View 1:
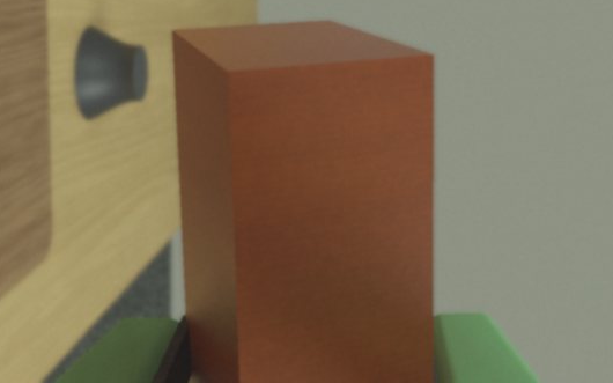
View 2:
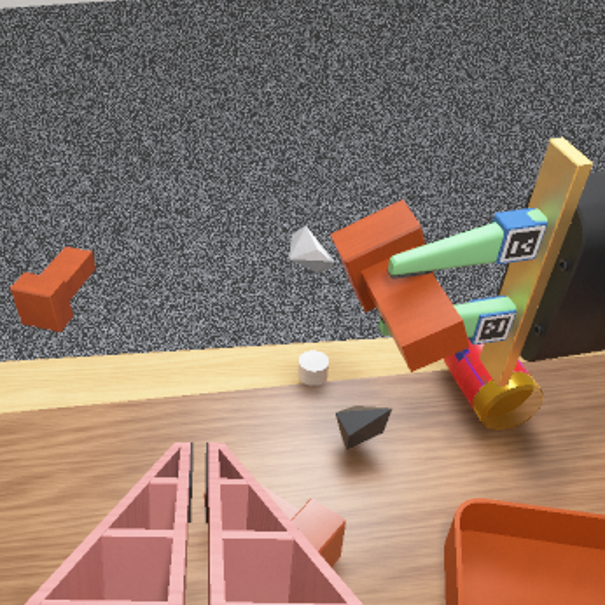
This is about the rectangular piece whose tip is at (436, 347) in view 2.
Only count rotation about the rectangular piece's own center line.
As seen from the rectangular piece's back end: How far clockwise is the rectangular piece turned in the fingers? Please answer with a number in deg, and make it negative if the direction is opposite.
22
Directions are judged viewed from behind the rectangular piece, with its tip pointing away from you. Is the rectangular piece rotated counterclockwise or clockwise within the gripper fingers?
clockwise
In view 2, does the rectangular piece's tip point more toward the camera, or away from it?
toward
